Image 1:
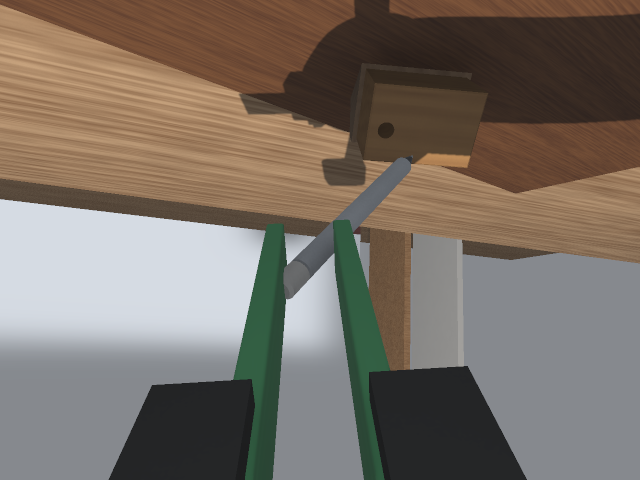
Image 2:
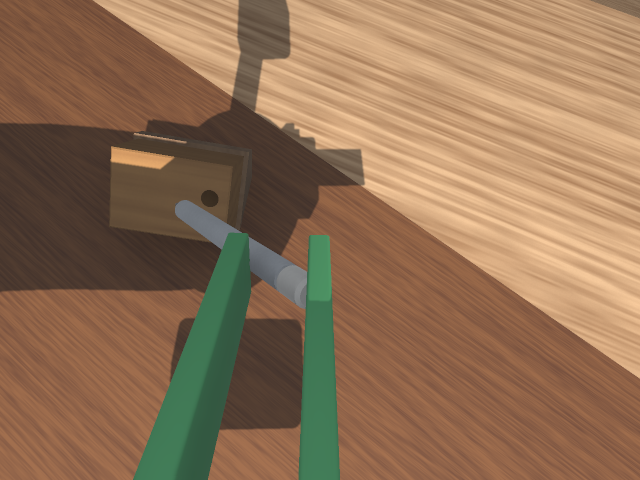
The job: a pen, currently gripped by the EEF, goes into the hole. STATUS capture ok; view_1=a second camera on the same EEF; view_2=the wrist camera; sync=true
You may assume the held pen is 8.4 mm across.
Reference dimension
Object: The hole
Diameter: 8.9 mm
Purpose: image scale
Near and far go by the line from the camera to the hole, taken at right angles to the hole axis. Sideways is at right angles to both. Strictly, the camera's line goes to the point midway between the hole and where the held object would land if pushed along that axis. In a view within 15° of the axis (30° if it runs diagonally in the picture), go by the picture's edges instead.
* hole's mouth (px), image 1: (386, 130)
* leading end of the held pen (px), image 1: (412, 156)
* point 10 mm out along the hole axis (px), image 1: (389, 136)
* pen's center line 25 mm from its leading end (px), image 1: (392, 176)
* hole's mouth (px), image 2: (209, 198)
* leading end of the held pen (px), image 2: (176, 204)
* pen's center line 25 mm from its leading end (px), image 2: (194, 216)
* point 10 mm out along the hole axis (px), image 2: (205, 203)
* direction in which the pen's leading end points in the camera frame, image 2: [-0.54, -0.26, 0.80]
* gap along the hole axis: 28 mm
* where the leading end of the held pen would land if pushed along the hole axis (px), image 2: (192, 190)
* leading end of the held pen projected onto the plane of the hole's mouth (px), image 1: (401, 136)
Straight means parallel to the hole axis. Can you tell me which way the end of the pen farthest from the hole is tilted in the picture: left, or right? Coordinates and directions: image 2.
Right
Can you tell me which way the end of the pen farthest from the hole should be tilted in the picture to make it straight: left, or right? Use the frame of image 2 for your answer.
Left
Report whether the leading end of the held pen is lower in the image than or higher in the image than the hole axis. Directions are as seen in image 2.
higher
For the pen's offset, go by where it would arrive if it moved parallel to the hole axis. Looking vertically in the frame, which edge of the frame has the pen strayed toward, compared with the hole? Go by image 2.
The top edge
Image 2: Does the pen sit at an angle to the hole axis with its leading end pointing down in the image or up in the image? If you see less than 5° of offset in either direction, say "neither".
neither
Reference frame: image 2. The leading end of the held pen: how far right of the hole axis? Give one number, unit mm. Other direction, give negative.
-8
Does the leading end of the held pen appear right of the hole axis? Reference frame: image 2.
no
